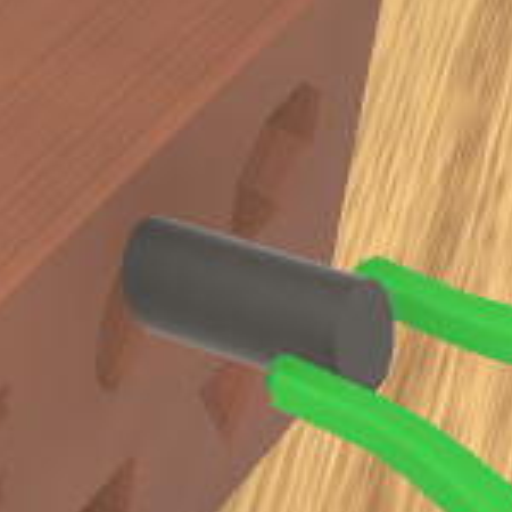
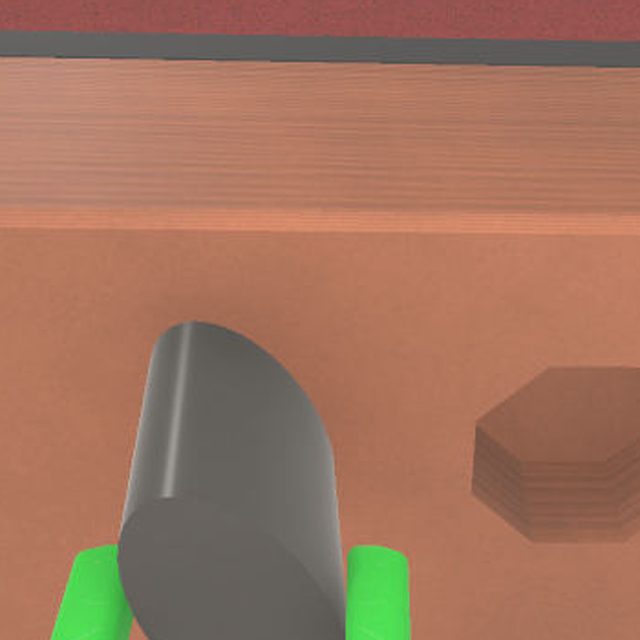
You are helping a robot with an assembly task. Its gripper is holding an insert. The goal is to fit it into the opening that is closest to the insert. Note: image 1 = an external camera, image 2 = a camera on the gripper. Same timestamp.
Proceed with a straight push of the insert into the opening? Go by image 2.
No. Swing the insert's back end 3° left and 10° away from the camera, pivoting on its leading end. Turn it 32° clockwise, as seen from its back end. Shift the insert 0.37 cm left and 0.81 cm away from the camera. Then push it straight in.
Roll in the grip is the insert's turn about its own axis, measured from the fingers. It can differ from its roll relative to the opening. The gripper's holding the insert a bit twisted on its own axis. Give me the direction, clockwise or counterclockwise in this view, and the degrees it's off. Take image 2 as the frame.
Counterclockwise, 32°
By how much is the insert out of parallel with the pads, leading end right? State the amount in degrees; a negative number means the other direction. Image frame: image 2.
-4
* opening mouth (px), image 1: (126, 317)
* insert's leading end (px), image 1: (157, 275)
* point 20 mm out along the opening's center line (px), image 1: (229, 371)
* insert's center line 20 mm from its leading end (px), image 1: (266, 309)
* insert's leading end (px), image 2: (244, 423)
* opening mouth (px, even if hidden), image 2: (210, 456)
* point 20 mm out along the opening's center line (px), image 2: (191, 572)
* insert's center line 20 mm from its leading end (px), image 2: (241, 516)
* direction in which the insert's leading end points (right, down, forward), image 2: [-0.11, -0.34, 0.93]
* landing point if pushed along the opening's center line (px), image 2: (245, 412)
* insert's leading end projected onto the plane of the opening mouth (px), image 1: (146, 269)
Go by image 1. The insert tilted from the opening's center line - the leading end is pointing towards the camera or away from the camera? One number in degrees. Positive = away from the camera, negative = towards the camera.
4
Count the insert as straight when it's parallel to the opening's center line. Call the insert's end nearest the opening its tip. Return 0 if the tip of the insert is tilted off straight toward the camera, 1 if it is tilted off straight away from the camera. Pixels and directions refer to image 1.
1
